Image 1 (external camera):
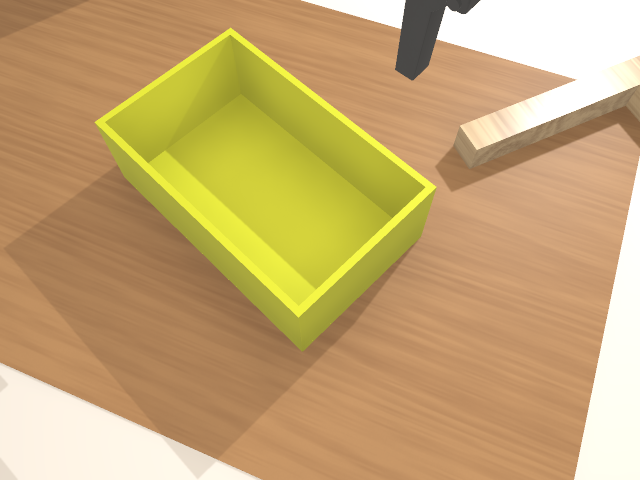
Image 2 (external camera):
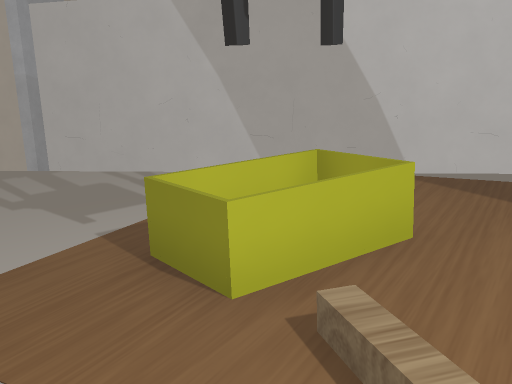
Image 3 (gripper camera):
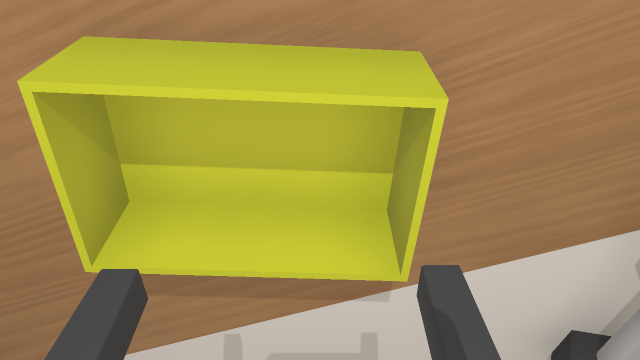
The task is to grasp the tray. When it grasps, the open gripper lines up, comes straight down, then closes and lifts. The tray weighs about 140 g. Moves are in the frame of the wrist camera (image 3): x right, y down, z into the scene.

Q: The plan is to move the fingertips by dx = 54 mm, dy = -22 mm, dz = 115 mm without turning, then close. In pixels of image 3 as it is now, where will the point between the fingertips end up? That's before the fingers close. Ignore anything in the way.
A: (408, 186)

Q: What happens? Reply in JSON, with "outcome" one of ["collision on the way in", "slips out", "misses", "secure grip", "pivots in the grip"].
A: {"outcome": "secure grip"}

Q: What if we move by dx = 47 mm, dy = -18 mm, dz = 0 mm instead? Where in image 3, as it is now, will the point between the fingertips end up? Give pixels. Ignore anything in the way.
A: (478, 206)
